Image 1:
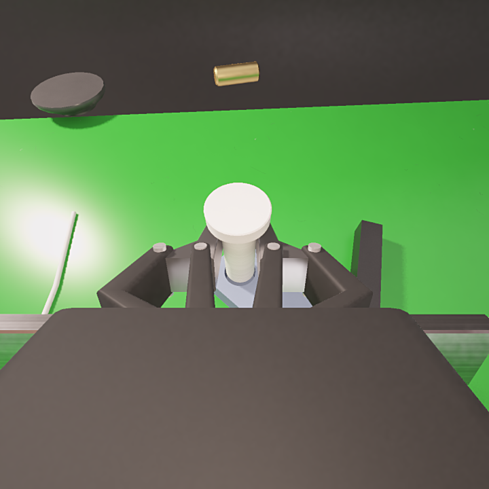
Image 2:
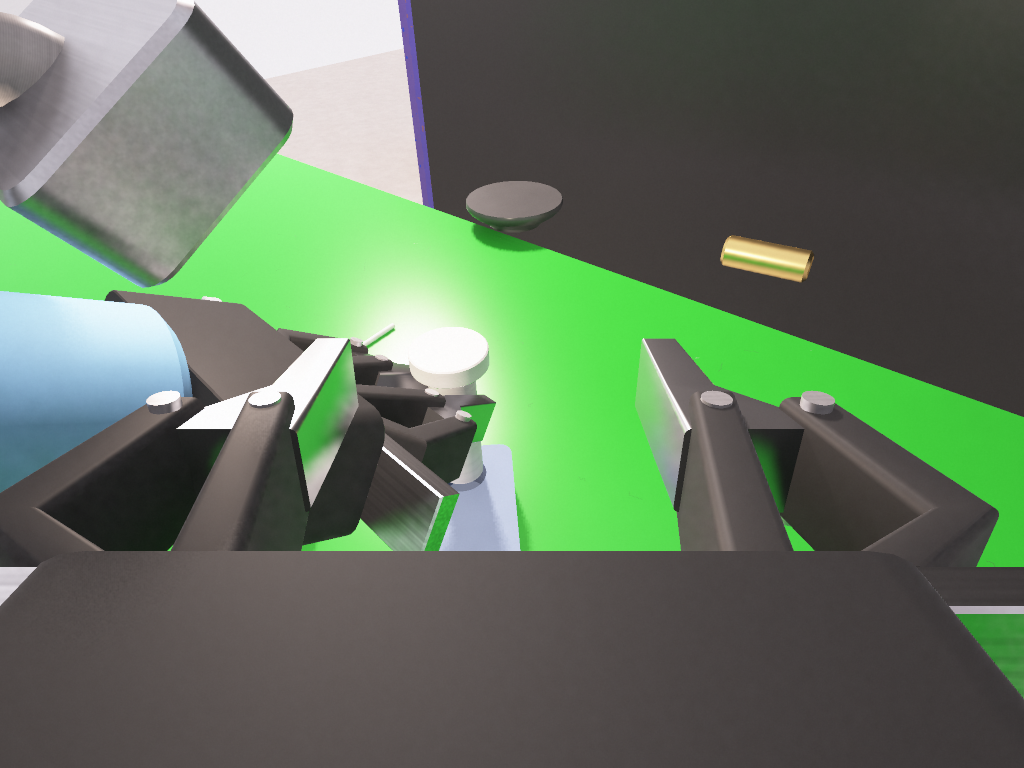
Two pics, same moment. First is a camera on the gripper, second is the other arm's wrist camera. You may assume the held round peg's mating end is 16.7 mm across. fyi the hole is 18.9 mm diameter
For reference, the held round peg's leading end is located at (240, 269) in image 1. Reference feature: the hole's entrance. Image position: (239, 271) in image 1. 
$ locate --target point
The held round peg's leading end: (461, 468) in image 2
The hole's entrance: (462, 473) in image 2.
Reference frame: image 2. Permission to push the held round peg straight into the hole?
Yes. It's lined up and straight, so slide it straight in.
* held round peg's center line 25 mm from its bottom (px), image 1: (239, 248)
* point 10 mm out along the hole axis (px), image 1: (239, 263)
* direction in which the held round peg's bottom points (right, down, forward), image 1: [0.00, 0.54, 0.84]
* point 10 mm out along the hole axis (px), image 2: (460, 455)
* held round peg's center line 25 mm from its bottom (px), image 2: (456, 420)
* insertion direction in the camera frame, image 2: [0.03, 0.78, 0.62]
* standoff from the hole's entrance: 3.3 mm
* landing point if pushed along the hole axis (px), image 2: (462, 473)
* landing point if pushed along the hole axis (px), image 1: (240, 271)
